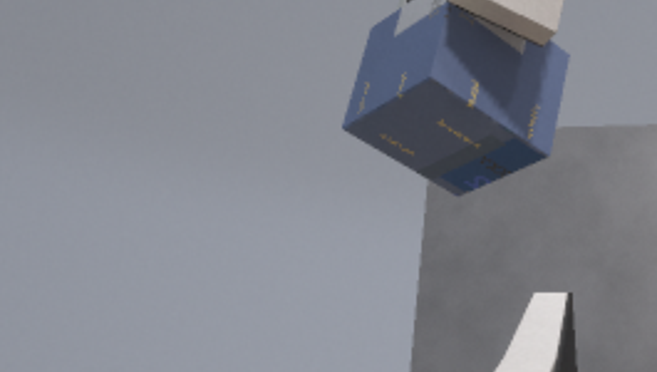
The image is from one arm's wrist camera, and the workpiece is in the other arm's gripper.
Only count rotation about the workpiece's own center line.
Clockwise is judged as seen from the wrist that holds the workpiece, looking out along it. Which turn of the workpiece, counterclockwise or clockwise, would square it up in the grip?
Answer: clockwise

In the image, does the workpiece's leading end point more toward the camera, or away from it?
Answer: toward

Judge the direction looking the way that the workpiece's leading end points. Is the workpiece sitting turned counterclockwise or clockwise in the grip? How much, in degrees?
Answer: 15° counterclockwise

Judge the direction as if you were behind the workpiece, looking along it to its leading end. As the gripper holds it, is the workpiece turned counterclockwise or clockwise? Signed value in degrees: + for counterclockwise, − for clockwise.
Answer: 15

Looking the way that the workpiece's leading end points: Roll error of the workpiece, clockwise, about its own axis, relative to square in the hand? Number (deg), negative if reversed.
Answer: -15
